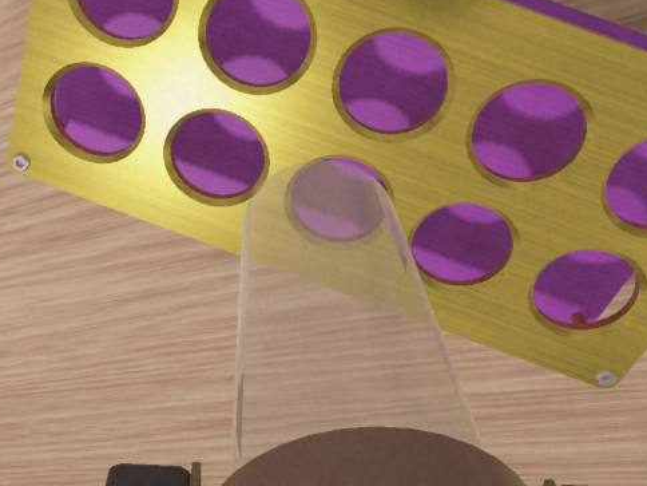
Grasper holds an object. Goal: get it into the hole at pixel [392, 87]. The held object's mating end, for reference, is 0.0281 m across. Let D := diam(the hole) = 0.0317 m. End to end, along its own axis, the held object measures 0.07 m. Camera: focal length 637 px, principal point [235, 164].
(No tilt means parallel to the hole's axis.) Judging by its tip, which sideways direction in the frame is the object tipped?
Left

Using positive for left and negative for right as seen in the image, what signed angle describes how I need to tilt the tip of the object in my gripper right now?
-8°

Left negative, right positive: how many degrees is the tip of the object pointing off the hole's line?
-8°

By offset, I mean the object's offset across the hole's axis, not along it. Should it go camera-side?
No.

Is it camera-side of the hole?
Yes.

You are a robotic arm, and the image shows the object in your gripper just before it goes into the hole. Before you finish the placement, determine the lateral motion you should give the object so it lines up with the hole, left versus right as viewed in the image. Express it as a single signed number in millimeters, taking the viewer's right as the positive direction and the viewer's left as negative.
+17.1 mm

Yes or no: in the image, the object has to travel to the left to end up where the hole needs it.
No

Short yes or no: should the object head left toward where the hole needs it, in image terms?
No
